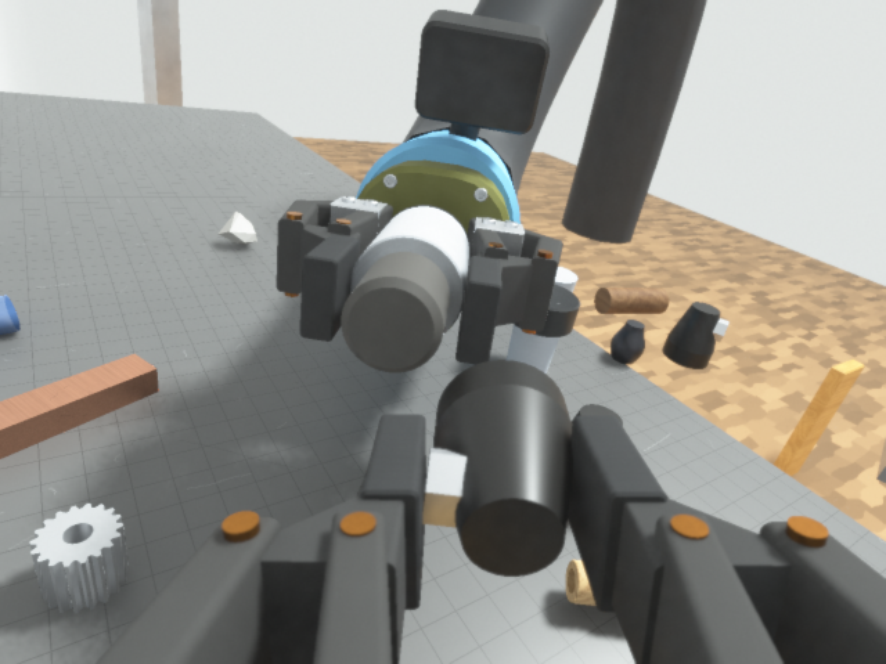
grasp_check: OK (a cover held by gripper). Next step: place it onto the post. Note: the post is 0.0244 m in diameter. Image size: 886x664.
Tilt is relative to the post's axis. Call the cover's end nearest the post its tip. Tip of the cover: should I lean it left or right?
Right.
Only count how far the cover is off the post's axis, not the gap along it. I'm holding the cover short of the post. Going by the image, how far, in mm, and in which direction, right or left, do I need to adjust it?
27.8 mm, left
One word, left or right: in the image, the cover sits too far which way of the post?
right
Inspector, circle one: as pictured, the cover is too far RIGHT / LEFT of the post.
Right
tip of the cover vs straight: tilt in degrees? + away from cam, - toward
-2°
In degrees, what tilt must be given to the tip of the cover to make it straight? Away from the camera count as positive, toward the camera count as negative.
+2°
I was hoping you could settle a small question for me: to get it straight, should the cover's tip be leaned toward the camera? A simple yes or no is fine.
No
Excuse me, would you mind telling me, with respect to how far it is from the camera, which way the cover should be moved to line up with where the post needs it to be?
Nearer the camera
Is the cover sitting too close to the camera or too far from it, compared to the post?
Too far
